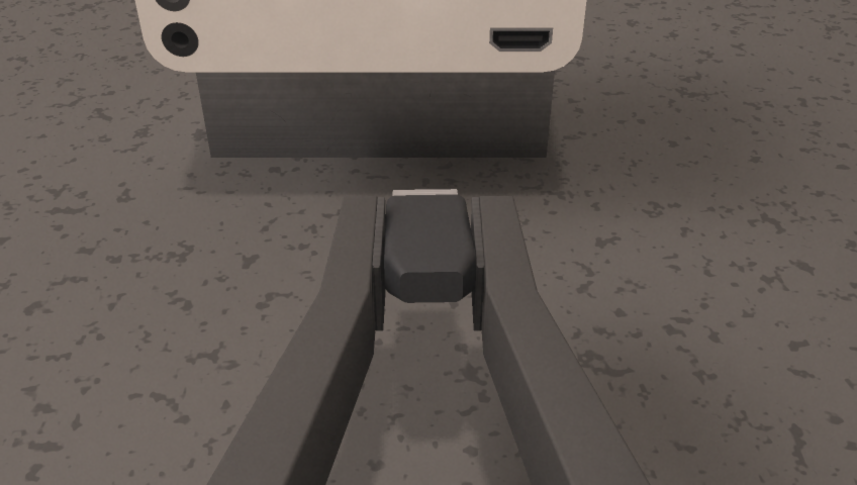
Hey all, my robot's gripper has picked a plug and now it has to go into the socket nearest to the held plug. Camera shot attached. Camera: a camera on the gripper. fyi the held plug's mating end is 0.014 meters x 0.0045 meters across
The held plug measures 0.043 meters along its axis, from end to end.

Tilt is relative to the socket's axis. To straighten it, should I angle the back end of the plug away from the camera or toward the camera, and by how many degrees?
Away from the camera, 14 degrees
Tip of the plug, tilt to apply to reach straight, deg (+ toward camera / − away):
14°
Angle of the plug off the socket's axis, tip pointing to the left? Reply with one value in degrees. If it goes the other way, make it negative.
3
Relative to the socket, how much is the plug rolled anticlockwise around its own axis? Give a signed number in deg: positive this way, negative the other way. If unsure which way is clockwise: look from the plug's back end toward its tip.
0
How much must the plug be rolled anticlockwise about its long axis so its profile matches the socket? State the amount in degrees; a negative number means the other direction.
0
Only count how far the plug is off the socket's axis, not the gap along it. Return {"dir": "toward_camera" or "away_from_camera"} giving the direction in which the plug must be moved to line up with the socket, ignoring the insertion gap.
{"dir": "toward_camera"}
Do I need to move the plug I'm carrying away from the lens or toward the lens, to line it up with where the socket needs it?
I need to move it toward the lens.
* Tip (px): [424, 198]
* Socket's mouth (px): [520, 39]
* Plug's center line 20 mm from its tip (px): [427, 234]
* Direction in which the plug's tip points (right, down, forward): [-0.03, -0.40, 0.91]
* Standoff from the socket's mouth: 51 mm
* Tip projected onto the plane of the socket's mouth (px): [425, 89]
